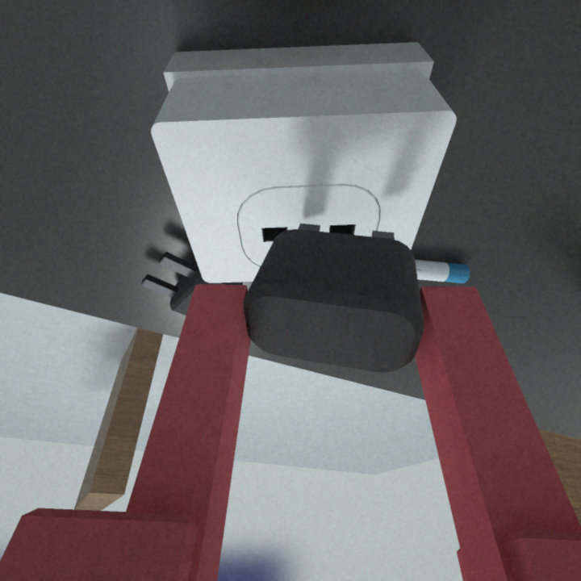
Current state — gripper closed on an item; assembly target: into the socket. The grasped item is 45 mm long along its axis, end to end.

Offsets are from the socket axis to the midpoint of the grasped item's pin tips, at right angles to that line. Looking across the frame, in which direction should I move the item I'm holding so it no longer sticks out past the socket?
To the left.

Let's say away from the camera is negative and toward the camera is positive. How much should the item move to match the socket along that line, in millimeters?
-3 mm

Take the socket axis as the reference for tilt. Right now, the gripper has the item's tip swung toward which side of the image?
Right

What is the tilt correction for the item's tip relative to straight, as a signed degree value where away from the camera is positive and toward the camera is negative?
-15.7°
